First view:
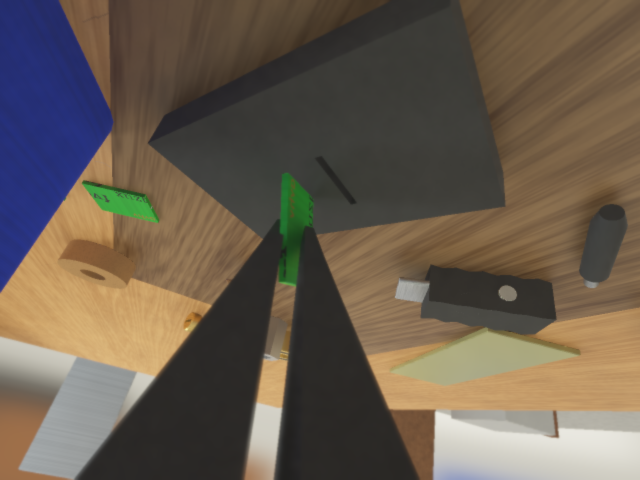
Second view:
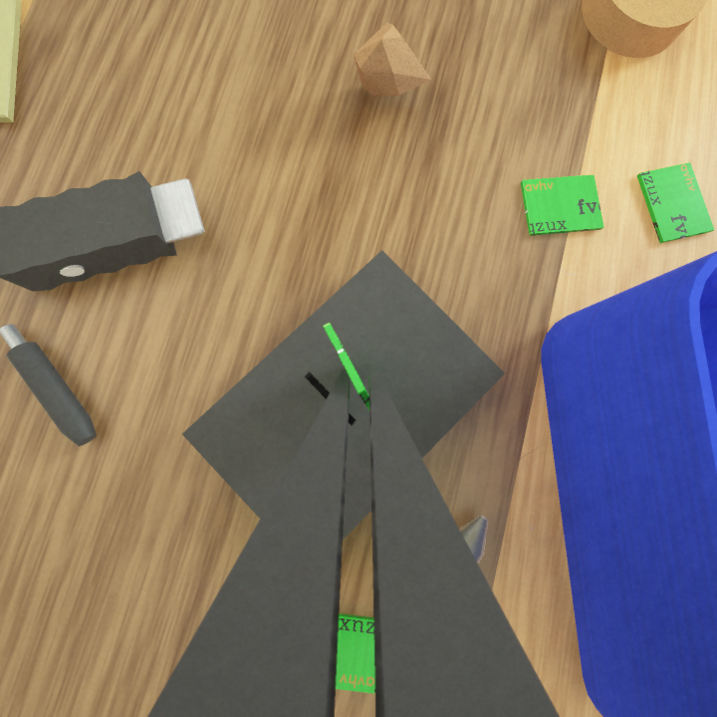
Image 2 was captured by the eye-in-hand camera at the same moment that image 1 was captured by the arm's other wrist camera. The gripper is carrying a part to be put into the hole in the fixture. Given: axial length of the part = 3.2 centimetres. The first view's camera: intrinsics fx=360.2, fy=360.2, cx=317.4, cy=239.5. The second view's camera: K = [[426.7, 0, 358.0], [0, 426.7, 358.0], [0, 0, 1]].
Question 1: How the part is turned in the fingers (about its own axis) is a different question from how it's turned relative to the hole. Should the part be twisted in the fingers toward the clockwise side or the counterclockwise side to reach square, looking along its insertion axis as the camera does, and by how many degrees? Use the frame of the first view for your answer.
the clockwise side, 27 degrees

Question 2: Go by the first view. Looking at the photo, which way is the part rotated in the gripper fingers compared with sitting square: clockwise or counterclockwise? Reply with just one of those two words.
counterclockwise

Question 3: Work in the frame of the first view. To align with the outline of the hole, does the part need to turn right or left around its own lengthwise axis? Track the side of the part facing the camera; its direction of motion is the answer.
Left

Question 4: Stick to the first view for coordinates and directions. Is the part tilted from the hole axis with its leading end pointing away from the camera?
No

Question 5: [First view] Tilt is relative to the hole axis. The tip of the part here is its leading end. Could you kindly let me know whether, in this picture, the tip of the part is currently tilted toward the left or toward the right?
The tip is tilted toward the left.
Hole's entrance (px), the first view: (337, 182)
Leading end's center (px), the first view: (299, 187)
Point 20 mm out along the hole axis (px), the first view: (325, 233)
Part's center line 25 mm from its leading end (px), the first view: (297, 263)
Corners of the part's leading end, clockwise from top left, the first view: (282, 173), (288, 172), (313, 198), (307, 198)
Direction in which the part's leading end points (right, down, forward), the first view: [0.01, -0.98, 0.21]
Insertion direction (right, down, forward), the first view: [0.20, -0.85, 0.49]
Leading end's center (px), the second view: (363, 391)
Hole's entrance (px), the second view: (330, 398)
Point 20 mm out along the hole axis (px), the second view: (329, 396)
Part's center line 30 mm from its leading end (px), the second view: (344, 358)
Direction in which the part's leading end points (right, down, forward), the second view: [0.19, 0.38, 0.91]
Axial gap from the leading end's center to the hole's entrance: 4.6 mm
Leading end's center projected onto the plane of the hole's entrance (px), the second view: (362, 392)
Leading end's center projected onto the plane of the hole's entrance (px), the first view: (302, 176)

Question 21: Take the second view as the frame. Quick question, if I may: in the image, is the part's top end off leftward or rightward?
It is off 14° leftward.

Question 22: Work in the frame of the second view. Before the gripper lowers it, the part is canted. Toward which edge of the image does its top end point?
Left

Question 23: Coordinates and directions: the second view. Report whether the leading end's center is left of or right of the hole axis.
Right

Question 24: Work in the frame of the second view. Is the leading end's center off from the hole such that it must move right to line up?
No
